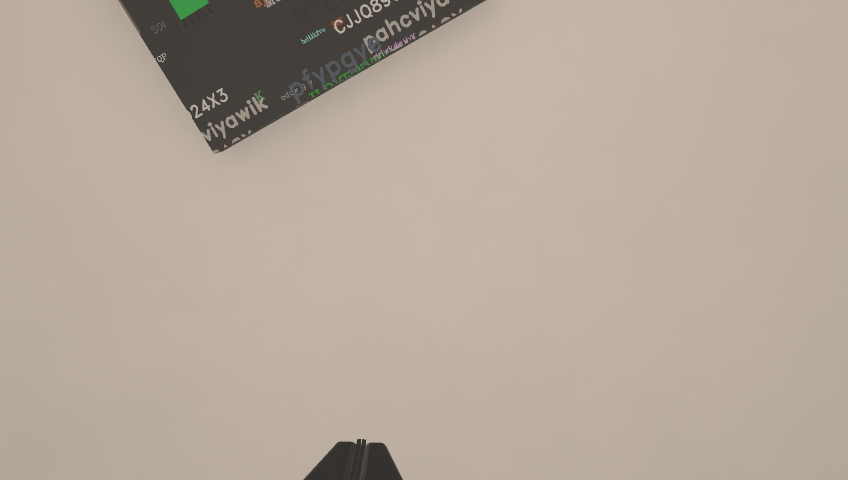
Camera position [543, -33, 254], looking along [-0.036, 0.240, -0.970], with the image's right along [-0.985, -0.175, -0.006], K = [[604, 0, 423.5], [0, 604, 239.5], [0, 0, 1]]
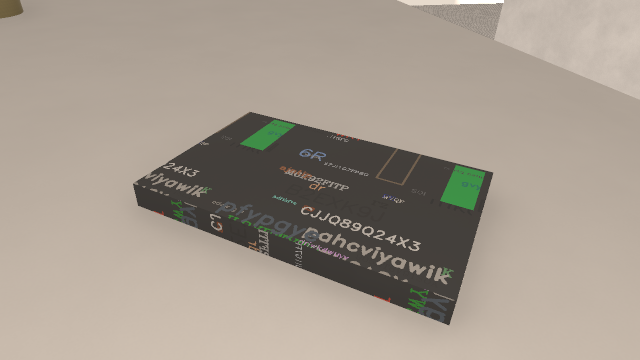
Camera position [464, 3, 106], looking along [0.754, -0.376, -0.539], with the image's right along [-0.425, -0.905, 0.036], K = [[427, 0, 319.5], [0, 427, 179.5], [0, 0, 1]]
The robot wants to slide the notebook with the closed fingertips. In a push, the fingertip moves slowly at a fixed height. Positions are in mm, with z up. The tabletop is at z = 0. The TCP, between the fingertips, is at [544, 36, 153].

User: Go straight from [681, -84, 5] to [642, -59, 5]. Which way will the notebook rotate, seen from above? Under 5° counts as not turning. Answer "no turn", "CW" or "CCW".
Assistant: CCW
